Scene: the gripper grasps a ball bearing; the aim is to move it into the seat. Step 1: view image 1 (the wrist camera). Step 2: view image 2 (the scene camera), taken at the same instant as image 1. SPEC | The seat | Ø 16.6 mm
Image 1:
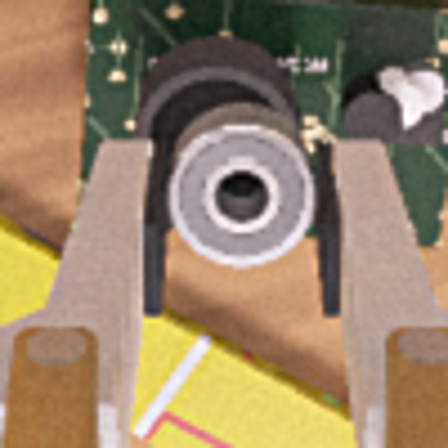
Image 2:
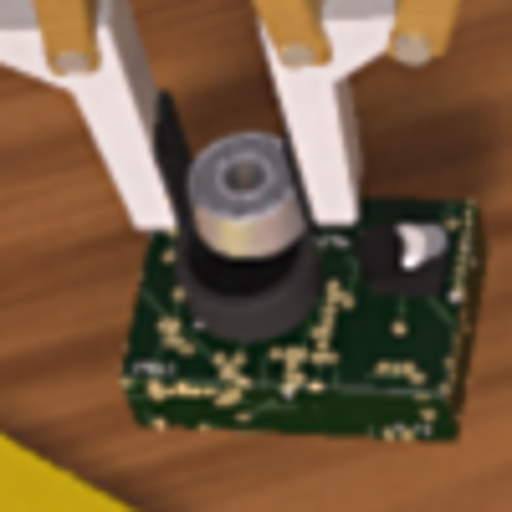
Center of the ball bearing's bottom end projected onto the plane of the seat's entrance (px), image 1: (241, 139)

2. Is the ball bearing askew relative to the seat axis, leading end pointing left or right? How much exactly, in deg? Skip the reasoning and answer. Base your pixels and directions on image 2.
Left, 2 degrees
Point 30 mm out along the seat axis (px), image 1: (211, 275)
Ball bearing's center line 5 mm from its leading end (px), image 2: (248, 189)
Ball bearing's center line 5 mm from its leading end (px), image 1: (241, 187)
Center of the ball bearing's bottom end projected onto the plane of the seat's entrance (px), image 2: (264, 245)
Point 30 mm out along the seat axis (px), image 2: (204, 128)
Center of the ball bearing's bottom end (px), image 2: (253, 212)
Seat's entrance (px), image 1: (216, 142)

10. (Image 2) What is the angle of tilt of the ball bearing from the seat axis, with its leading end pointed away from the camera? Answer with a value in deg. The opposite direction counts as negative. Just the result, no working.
-6

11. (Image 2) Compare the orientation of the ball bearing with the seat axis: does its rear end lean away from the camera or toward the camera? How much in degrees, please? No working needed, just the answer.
Away, 6 degrees
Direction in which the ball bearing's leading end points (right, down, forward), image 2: [0.08, 0.61, 0.79]
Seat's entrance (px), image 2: (243, 248)
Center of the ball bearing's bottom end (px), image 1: (241, 171)

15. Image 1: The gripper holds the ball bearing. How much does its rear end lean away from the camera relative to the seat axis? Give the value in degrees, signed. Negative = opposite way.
-7

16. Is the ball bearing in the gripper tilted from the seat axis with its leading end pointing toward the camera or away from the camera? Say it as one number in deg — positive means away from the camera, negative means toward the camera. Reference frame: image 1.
7

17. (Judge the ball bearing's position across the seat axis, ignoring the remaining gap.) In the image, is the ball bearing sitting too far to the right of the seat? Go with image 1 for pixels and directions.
Yes

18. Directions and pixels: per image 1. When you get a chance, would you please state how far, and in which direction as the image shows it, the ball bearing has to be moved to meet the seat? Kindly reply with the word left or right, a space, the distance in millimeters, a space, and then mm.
left 3 mm
